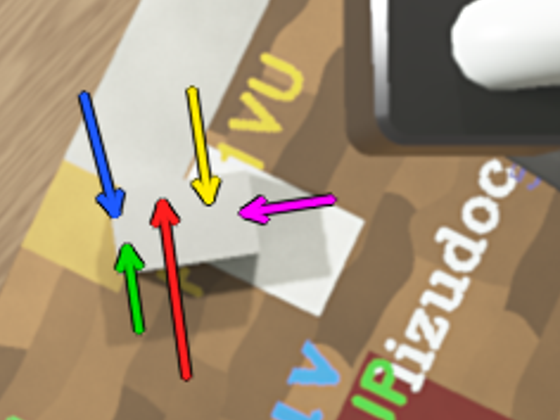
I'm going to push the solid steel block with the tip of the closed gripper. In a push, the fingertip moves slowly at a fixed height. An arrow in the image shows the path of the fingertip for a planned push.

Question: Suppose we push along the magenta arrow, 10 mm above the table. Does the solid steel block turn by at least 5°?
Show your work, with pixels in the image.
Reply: The push goes from [331, 199] to [244, 212].
In the image, it goes mostly left.
The center of mass is at [184, 221].
The push's line passes through the center of mass.
Pushing left, through the center of mass, slides it with almost no turn.
Answer: No.
